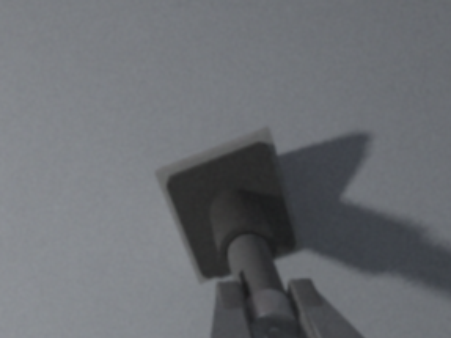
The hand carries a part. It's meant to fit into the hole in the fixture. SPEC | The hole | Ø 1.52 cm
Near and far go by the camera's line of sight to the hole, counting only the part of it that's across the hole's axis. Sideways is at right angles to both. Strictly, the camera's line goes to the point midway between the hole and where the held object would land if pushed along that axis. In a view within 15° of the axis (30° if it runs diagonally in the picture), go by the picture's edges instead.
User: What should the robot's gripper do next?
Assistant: It's lined up and straight, so guide it straight in.
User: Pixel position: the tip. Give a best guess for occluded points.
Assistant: [248, 252]
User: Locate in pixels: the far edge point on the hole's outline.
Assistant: [253, 270]
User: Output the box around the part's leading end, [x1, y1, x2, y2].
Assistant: [227, 233, 268, 270]
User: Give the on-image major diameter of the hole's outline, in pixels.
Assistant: 44
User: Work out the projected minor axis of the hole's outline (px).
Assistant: 39
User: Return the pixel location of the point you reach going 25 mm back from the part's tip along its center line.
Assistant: [259, 288]
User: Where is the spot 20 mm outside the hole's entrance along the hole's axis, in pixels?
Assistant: [256, 280]
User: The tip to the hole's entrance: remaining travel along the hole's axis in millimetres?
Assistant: 0 mm
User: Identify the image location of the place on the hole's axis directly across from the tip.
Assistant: [247, 252]
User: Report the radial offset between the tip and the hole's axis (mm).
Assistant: 0
